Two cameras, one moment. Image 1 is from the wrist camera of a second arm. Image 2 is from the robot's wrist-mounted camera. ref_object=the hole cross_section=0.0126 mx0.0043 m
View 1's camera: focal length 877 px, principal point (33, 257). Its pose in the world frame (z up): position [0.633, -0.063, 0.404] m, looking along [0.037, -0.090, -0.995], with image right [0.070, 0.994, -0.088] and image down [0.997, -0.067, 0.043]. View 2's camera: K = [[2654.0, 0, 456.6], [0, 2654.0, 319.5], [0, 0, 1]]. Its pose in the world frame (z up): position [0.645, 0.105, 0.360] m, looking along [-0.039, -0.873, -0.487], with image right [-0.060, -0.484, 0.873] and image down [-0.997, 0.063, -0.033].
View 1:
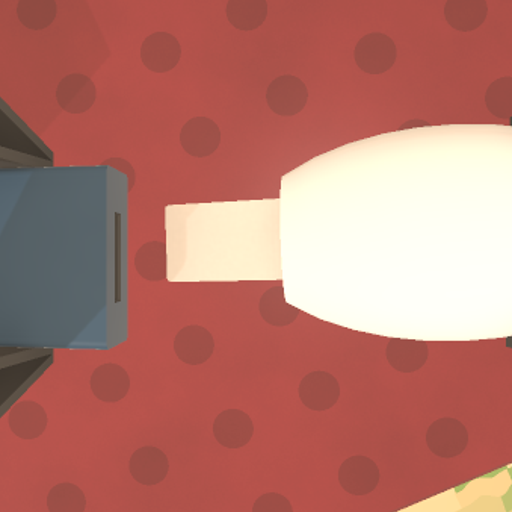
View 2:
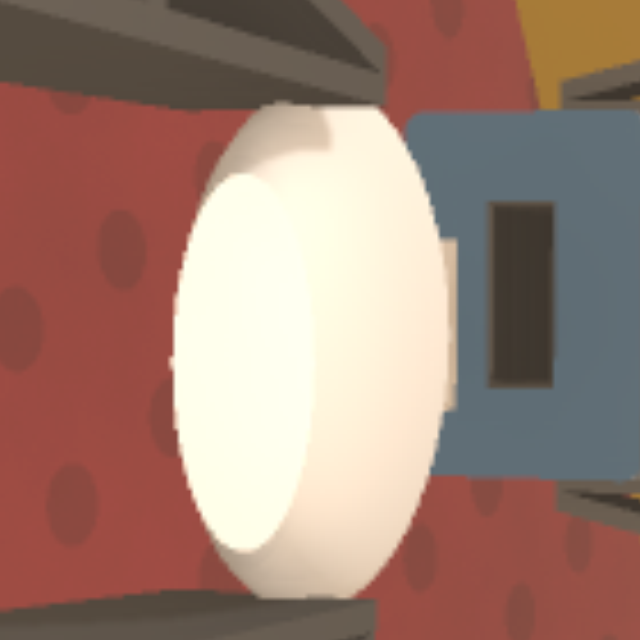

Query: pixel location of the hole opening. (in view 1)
(117, 257)

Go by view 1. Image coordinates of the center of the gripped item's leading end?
(169, 243)

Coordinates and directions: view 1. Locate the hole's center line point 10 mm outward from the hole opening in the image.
(185, 257)

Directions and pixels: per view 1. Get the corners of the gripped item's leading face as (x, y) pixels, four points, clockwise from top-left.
(165, 207), (171, 208), (173, 279), (167, 280)

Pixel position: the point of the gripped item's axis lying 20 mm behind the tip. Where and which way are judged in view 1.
(304, 238)

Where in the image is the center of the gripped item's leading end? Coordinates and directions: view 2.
(434, 323)

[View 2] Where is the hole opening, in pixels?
(520, 294)

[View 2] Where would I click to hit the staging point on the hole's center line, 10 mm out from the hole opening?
(477, 293)

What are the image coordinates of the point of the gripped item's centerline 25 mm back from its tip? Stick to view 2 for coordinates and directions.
(368, 336)

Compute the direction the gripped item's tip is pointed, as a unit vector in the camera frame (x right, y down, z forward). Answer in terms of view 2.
[0.15, -0.03, 0.99]

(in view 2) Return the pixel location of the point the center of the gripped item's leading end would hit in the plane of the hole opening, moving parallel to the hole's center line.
(466, 323)

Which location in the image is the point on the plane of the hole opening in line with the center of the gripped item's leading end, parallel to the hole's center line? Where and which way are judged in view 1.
(122, 243)

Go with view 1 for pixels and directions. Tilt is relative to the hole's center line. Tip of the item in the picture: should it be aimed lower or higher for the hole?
higher

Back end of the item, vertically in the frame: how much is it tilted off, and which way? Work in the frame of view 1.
1.9°, up

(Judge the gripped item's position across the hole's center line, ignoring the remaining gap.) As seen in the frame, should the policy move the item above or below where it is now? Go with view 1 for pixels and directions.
Below

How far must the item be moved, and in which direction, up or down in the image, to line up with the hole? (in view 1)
2 mm down

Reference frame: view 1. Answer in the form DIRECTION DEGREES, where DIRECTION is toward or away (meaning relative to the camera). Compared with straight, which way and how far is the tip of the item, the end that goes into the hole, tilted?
away 10.0

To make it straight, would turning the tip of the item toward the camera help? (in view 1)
Yes

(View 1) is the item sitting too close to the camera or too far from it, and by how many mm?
too far from the camera, 4 mm

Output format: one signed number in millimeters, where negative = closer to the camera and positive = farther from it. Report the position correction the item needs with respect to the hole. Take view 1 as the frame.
-4

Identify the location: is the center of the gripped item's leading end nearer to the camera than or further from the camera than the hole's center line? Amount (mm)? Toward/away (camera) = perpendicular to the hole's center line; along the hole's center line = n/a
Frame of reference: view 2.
4 mm further

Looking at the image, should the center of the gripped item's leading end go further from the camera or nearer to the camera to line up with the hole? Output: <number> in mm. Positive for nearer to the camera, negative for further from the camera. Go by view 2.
4
